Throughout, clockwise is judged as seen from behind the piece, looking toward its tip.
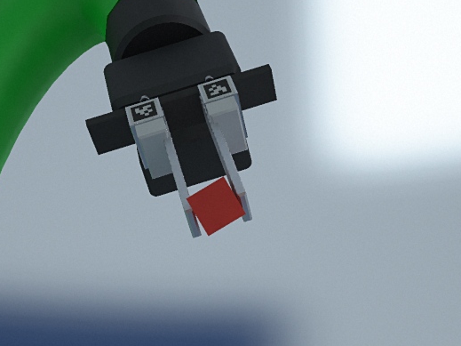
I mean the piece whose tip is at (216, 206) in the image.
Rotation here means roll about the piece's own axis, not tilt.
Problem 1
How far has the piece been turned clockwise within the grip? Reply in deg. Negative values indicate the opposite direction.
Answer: 13
